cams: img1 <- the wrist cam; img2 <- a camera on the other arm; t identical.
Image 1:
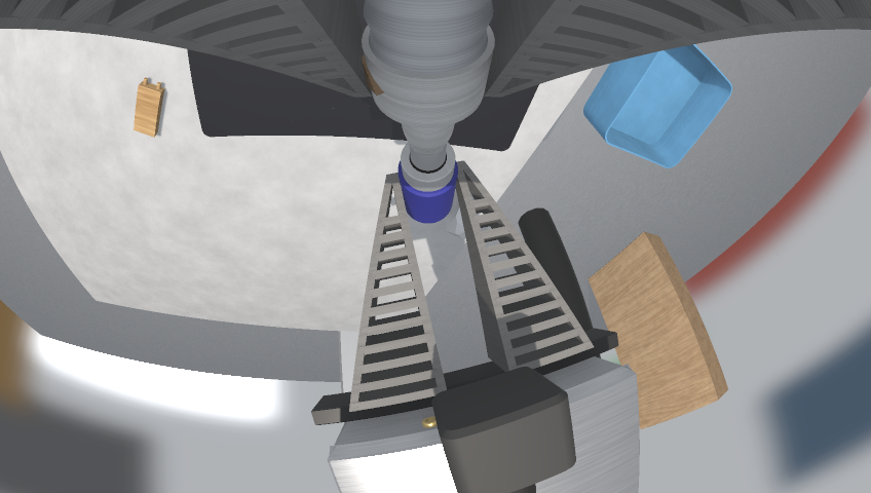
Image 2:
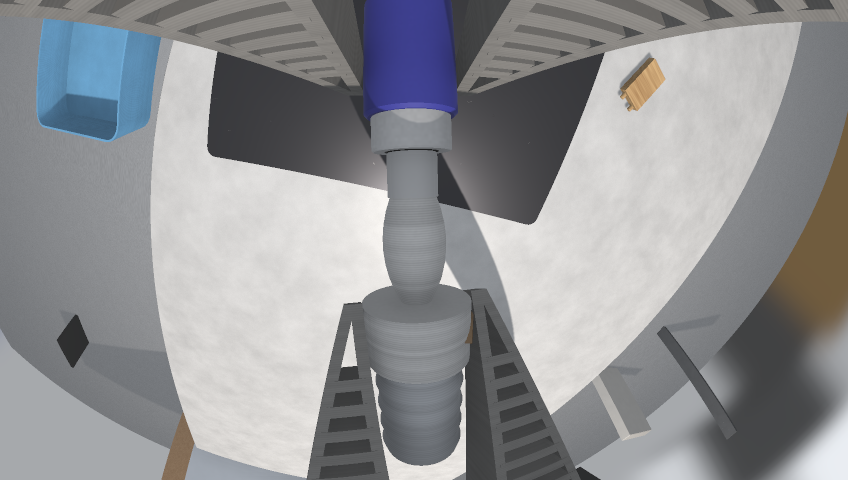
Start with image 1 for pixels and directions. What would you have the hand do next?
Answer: It's lined up and straight, so slide it straight in.
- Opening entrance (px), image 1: (428,156)
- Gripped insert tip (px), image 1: (428,156)
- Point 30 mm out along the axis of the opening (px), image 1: (428,92)
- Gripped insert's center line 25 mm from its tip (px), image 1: (428,105)
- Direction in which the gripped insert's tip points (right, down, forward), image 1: [-0.01, 0.26, 0.97]
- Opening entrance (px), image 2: (411,151)
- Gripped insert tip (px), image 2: (411,152)
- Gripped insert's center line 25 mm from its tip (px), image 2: (415,266)
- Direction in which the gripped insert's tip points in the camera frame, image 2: [-0.03, -0.98, -0.18]
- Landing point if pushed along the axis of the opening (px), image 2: (411,151)
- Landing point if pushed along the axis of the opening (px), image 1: (428,156)
